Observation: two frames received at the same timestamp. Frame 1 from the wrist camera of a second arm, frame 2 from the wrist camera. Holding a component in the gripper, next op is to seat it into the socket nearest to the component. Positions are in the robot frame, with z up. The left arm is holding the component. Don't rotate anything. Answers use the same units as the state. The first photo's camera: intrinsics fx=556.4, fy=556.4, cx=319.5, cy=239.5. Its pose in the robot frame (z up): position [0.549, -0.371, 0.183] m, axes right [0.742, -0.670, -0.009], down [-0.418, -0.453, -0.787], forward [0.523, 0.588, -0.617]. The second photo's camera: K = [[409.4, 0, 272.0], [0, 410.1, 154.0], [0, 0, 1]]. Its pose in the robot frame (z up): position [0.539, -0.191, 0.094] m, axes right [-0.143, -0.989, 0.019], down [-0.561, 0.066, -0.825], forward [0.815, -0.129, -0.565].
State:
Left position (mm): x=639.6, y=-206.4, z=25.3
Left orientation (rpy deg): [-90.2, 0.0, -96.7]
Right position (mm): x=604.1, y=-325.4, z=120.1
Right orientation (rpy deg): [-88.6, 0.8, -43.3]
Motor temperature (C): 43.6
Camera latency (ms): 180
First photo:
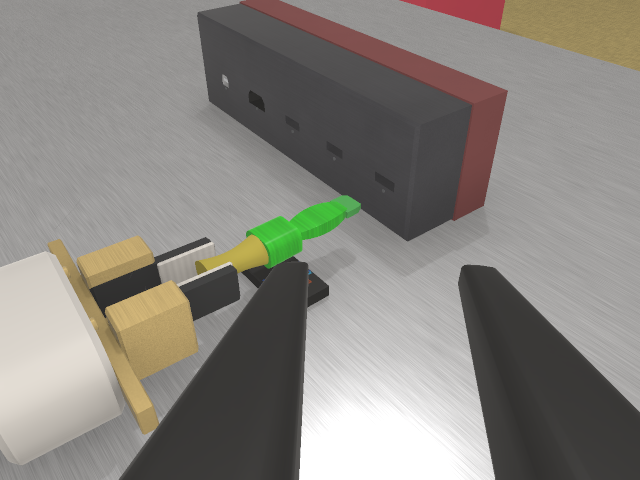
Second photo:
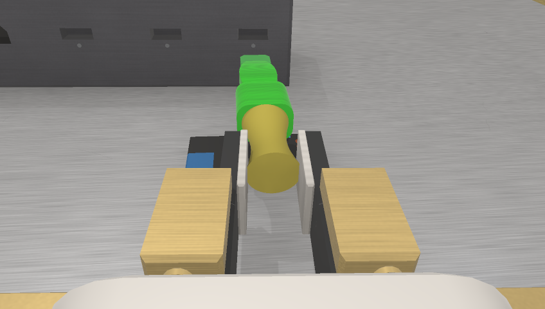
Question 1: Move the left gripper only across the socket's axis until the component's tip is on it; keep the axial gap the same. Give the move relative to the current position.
x=0.0, y=0.3, z=4.1

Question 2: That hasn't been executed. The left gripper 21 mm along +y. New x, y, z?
x=639.6, y=-185.4, z=25.3
